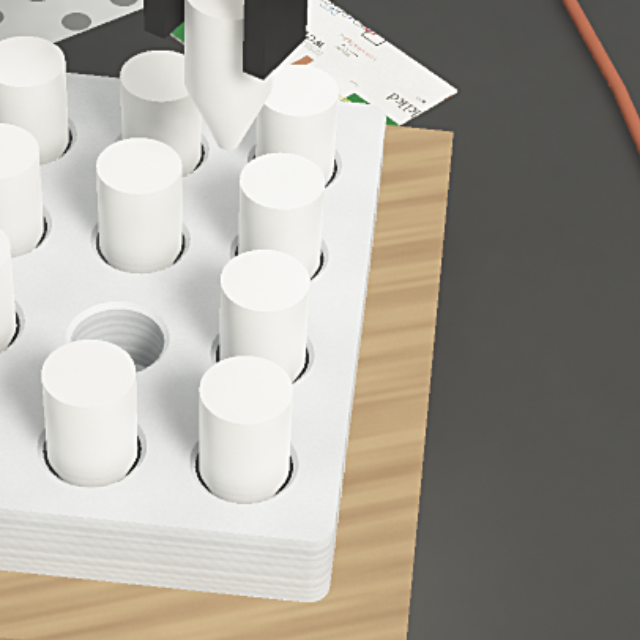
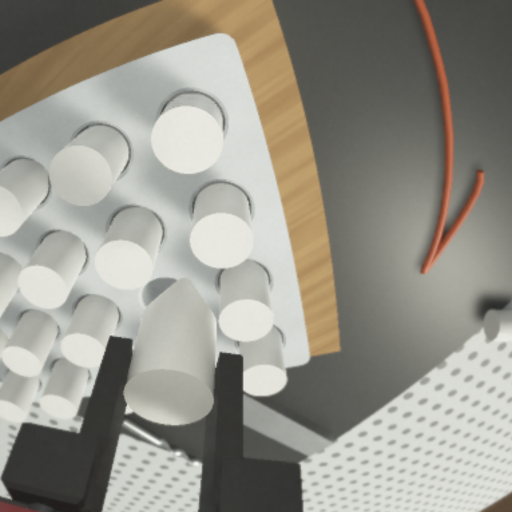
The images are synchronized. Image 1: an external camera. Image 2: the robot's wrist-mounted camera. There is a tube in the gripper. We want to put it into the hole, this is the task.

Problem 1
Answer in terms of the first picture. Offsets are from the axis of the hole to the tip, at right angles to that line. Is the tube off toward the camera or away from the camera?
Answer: away from the camera

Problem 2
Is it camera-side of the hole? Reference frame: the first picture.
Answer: No.

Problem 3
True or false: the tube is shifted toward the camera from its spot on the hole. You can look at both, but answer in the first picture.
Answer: False

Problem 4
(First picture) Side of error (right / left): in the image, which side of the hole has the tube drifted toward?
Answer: Right

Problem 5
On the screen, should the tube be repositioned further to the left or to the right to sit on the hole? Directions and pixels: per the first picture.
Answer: It should be repositioned further to the left.

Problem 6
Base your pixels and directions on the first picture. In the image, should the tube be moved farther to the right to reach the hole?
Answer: No
